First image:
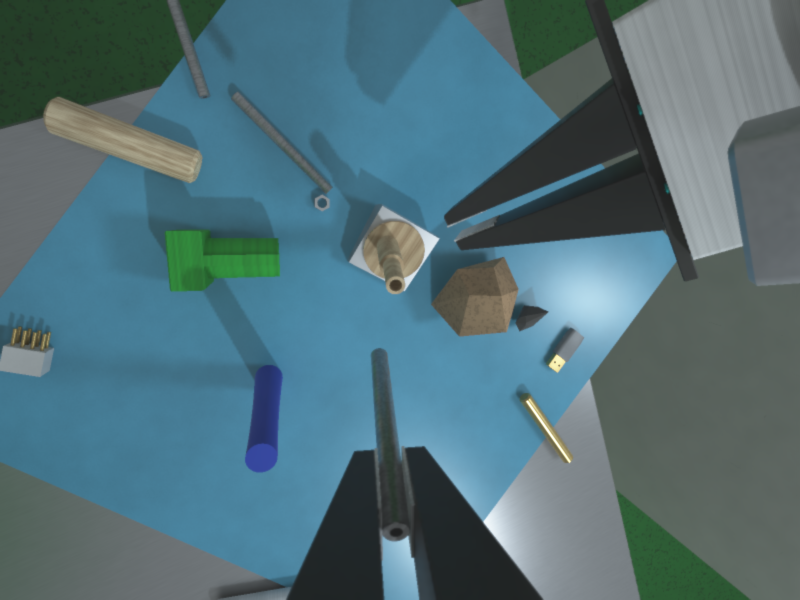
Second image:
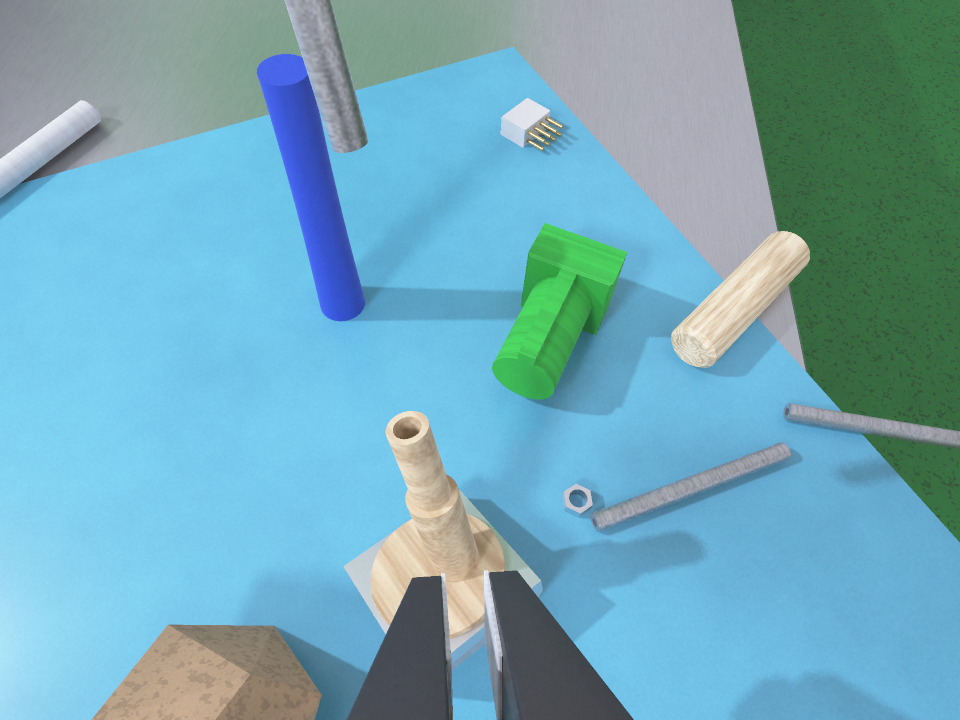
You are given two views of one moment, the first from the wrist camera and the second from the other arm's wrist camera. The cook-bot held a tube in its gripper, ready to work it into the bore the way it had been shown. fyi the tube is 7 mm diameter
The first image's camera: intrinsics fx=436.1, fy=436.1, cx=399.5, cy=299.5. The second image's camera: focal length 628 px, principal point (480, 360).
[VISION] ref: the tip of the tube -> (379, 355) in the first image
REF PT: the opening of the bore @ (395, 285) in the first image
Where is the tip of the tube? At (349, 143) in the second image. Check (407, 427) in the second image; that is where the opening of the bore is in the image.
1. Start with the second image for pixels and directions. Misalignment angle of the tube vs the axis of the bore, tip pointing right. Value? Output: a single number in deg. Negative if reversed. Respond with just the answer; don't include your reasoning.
-1.2

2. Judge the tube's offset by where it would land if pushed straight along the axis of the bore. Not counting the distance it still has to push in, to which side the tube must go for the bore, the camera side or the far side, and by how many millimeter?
To the camera side, 10.1 mm.

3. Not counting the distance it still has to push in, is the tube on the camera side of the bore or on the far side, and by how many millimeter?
On the far side, 10.1 mm.
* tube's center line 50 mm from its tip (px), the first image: (387, 442)
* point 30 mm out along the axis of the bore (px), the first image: (401, 311)
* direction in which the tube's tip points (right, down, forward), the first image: [-0.10, -0.42, 0.90]
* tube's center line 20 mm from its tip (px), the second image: (315, 26)
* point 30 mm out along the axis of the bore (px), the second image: (373, 335)
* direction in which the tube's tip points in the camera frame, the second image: [0.13, 0.71, 0.69]
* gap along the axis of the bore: 66.3 mm
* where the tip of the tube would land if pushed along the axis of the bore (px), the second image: (427, 390)
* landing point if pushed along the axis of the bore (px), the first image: (372, 287)
